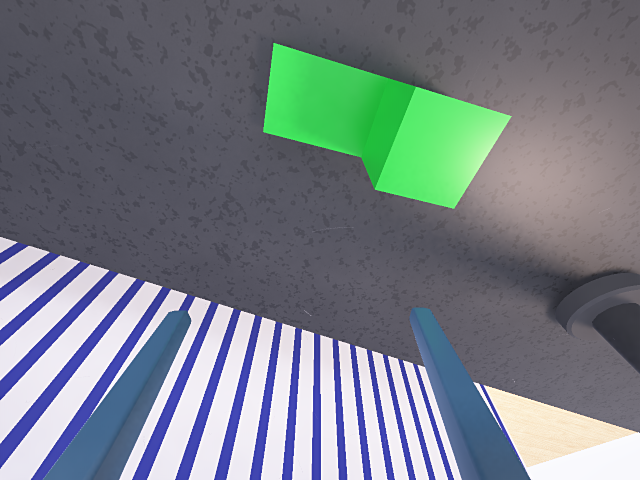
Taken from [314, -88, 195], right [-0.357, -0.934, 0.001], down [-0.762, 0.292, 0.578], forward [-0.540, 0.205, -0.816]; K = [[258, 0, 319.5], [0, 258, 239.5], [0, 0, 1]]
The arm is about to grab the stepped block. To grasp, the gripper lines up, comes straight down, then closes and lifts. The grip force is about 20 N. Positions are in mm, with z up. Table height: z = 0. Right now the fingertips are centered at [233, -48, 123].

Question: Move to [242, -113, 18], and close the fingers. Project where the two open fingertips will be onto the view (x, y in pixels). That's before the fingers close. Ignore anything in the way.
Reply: [322, 161] and [459, 159]

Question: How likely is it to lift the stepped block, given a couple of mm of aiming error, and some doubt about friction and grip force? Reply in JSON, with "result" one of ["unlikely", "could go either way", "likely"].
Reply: {"result": "likely"}

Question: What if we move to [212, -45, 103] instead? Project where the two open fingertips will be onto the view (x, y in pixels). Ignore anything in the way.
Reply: [224, 309] and [400, 307]

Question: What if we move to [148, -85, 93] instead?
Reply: [333, 342] and [475, 340]

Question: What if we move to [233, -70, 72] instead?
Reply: [259, 233] and [424, 231]
